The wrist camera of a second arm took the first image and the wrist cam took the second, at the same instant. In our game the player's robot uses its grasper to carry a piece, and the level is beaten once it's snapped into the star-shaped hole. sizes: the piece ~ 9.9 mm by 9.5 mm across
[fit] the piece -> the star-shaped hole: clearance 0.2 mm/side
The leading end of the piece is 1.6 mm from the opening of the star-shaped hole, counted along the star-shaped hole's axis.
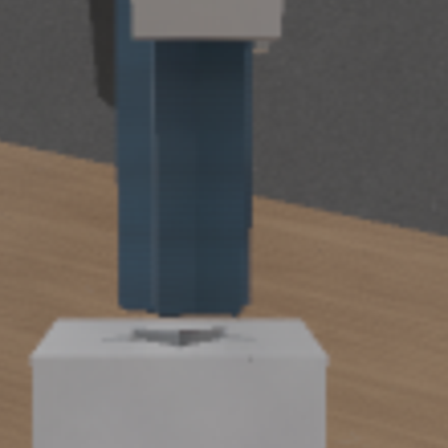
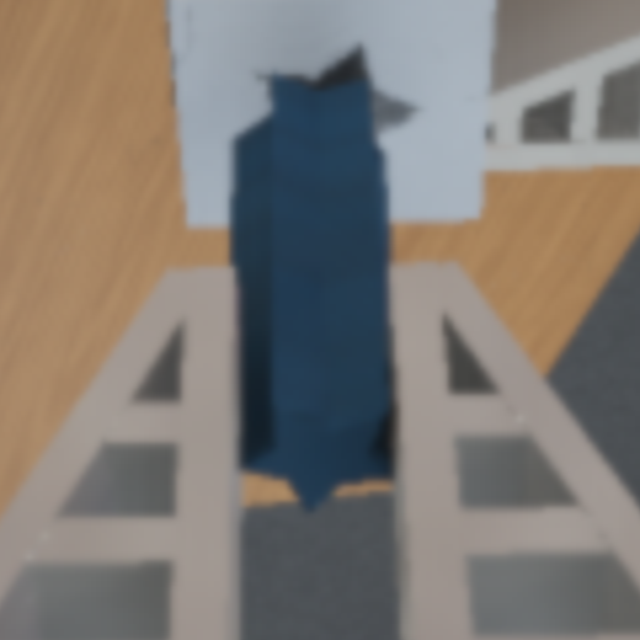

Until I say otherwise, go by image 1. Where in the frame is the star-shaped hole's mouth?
[179, 336]

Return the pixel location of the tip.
[188, 311]

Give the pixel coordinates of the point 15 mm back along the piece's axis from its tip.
[189, 98]

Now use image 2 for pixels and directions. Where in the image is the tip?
[312, 123]

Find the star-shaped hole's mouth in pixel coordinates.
[332, 114]

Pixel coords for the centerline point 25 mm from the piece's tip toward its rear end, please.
[319, 424]

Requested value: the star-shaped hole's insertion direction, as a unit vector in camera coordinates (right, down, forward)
[-0.01, -0.73, 0.69]

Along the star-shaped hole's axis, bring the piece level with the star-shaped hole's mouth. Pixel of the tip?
[311, 106]

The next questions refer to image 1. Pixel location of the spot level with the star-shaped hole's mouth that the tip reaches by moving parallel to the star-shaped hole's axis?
[188, 333]

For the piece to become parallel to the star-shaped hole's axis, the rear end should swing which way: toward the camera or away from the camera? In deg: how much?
0°

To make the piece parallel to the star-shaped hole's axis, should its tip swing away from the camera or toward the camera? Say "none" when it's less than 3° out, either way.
none

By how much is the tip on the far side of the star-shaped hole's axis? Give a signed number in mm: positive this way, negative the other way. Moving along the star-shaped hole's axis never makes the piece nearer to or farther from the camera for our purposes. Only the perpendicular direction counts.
1.4

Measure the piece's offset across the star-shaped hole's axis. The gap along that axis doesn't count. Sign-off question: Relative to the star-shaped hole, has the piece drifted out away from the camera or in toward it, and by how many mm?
Out away from the camera, 1.4 mm

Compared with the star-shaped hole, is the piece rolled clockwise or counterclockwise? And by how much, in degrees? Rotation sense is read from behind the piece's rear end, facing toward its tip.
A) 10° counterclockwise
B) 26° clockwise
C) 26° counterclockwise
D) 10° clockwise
B

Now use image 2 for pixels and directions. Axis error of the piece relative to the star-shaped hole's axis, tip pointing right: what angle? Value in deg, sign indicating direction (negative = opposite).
0

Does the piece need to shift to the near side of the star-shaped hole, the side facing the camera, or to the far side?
far

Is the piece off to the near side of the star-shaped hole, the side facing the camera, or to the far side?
near
